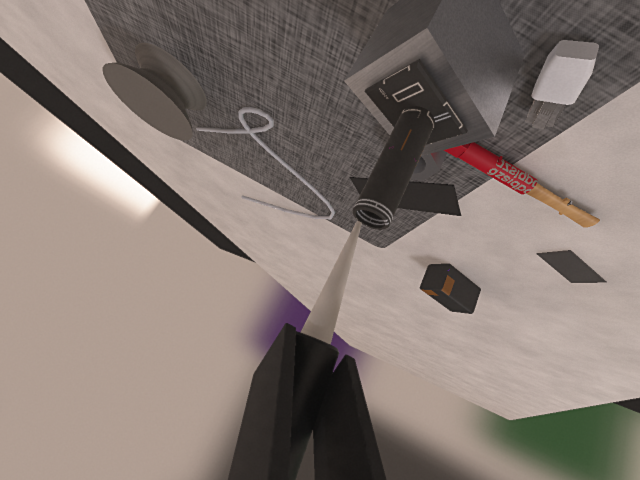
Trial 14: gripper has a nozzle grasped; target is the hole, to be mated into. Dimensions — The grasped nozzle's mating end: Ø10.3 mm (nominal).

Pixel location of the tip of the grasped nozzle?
(359, 222)
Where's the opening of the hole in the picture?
(370, 219)
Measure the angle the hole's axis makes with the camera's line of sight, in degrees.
64.4 deg
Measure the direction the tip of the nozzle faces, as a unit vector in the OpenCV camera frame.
[0.36, -0.87, 0.34]
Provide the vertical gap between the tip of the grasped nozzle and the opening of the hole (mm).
0 mm
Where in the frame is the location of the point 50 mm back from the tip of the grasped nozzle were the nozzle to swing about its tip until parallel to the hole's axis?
(294, 354)
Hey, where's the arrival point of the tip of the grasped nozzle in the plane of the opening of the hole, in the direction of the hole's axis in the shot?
(359, 221)
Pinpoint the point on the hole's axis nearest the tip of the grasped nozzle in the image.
(369, 220)
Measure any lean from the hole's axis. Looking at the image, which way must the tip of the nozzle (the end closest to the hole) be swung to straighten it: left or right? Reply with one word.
right
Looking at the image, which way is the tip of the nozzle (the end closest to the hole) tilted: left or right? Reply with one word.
left
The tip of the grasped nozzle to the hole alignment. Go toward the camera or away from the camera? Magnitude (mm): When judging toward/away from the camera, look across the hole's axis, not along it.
toward, 5 mm
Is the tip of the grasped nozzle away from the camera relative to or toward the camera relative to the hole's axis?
away
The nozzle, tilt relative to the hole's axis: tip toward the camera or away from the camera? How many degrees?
away, 0.6 deg
